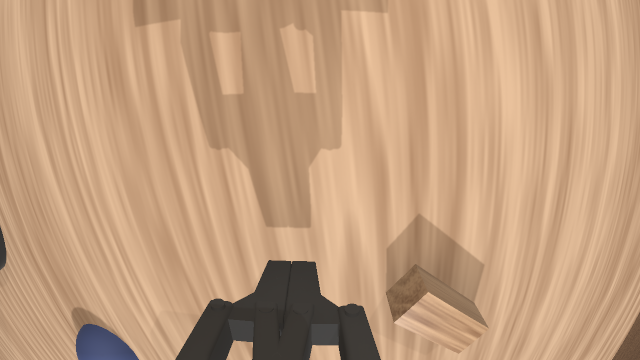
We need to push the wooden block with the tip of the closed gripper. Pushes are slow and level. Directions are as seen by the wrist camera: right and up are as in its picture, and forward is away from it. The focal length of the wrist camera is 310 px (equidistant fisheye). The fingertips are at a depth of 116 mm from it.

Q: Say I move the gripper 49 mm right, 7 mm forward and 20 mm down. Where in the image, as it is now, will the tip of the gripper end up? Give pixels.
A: [408, 308]

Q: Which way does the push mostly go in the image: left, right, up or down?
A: right

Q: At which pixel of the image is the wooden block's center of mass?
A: [439, 312]

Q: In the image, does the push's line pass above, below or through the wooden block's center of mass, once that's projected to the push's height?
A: Through it

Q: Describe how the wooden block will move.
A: It slides along with almost no turn.
